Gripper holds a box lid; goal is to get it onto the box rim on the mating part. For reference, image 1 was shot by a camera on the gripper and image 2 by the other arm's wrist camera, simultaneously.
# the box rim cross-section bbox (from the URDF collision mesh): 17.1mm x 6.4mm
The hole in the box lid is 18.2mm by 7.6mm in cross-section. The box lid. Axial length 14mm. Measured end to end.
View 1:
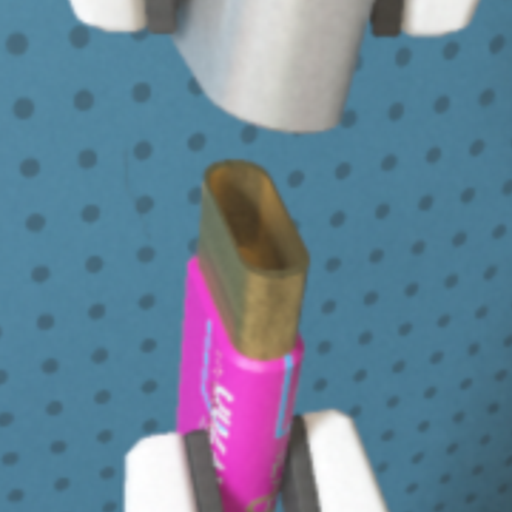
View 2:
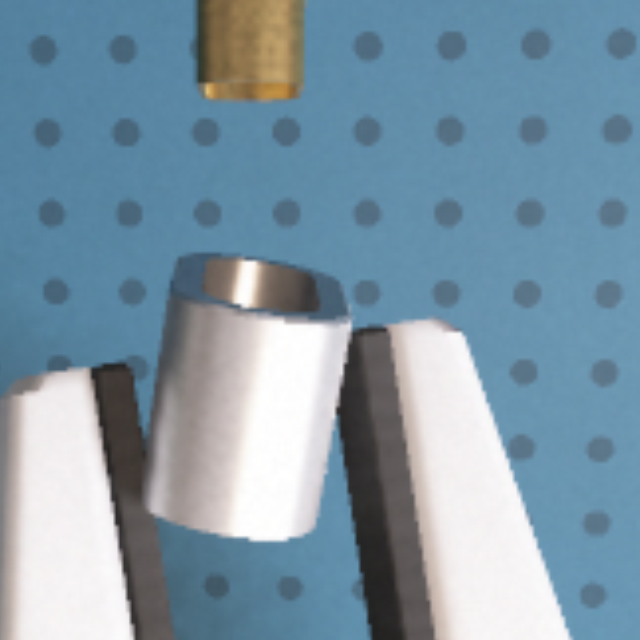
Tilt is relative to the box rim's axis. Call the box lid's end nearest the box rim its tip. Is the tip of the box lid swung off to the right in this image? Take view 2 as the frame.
Yes.
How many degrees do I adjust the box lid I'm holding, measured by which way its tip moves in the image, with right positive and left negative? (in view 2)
-9°
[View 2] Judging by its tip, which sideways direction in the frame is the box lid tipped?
Right
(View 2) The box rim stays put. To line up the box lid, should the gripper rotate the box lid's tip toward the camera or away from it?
Rotate the tip 7° away from the camera.
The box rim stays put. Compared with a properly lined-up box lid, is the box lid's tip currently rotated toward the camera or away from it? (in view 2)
The tip is rotated 7° toward the camera.
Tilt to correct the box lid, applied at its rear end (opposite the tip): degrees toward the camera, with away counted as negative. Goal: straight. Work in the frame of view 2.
7°
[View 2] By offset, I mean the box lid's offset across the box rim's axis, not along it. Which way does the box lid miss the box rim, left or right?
right
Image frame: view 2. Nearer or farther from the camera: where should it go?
nearer
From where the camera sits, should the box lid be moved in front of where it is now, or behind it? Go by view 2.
in front
